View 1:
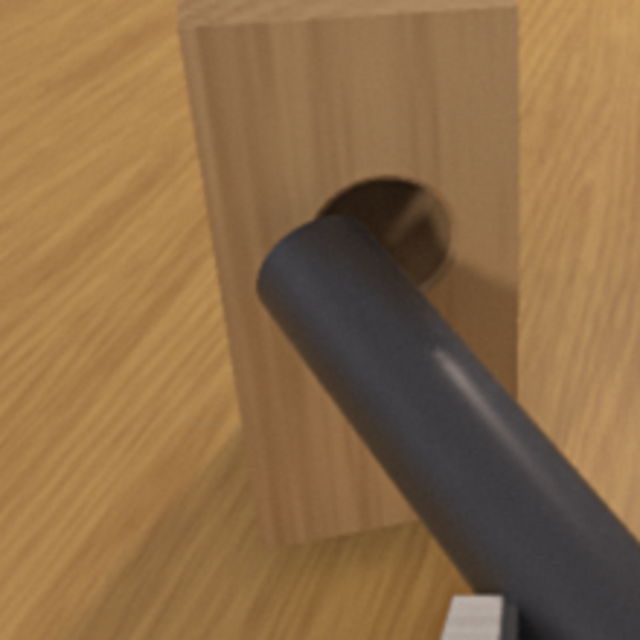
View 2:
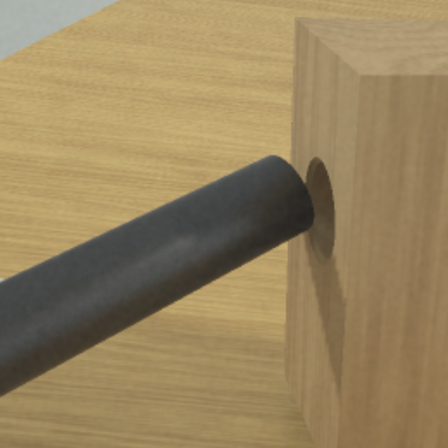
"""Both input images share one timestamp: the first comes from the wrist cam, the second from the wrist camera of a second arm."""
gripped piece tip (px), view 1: (315, 266)
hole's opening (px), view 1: (385, 243)
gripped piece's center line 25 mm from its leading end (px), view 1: (395, 366)
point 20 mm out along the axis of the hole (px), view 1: (404, 305)
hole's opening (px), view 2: (319, 211)
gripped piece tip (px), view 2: (287, 193)
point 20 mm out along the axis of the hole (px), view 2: (234, 217)
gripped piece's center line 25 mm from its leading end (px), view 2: (200, 237)
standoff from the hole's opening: 4.6 mm
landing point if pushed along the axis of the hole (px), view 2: (305, 192)
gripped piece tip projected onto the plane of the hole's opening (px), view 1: (312, 253)

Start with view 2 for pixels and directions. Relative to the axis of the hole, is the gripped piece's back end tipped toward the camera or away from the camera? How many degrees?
15 deg toward

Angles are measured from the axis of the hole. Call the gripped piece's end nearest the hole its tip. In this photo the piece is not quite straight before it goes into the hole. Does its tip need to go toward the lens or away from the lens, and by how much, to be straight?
Toward the lens, 15°

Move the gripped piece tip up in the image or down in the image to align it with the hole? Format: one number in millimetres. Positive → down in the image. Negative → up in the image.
4.8

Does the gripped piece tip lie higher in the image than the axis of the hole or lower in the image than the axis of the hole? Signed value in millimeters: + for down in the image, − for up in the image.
-4.8

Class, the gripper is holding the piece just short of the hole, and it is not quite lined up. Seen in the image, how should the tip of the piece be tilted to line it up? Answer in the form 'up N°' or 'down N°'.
down 21°

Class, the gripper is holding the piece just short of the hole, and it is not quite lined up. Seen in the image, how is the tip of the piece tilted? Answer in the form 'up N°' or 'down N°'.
up 21°

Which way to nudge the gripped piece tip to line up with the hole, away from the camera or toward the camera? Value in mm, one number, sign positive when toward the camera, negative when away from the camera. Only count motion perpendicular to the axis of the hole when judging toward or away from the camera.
11.0

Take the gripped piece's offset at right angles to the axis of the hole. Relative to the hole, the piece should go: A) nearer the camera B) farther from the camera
A
